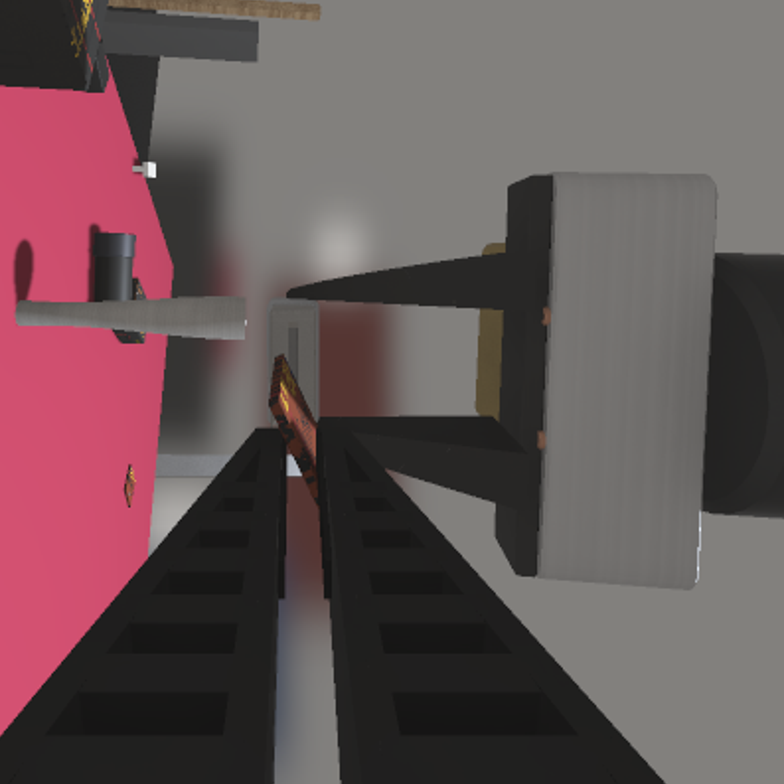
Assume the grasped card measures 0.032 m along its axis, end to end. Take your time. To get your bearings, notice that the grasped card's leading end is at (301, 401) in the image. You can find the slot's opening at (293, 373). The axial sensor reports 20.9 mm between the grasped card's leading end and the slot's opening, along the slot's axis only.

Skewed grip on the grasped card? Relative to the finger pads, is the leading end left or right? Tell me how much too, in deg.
0°

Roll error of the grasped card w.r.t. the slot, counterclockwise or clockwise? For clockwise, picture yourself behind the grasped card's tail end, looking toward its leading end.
Counterclockwise

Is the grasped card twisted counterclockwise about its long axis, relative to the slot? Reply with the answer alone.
Yes

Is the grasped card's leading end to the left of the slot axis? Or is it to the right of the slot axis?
Right

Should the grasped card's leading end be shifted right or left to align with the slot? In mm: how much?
1.9 mm left

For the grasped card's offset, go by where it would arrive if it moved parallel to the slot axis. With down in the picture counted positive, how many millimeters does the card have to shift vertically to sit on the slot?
-2.0 mm

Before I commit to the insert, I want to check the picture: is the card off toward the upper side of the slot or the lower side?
It's off toward the lower side in the picture.

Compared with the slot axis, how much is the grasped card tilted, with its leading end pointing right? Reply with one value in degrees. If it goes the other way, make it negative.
0

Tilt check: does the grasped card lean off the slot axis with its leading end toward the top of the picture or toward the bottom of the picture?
Up

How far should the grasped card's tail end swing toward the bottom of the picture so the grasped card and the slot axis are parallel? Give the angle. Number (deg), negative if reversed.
-4

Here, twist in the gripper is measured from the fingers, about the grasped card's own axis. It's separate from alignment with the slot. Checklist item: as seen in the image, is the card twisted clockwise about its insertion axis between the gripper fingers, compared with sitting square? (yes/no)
No
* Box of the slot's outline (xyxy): [288, 327, 297, 418]
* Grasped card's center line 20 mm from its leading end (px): (302, 436)
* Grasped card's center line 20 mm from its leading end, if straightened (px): (302, 429)
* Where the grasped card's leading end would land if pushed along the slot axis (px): (299, 380)
